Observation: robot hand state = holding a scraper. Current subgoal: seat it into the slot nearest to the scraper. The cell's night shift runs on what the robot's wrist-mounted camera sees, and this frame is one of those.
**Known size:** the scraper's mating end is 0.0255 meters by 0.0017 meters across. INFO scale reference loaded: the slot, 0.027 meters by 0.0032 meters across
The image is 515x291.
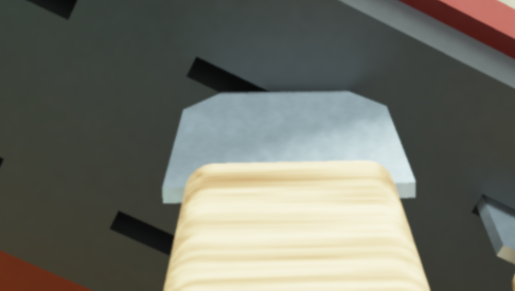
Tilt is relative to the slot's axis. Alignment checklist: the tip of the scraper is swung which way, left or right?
left
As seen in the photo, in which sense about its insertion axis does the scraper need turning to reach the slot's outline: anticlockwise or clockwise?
clockwise
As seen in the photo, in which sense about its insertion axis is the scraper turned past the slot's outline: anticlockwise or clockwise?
anticlockwise
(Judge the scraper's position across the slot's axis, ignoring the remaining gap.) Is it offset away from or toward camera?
Toward
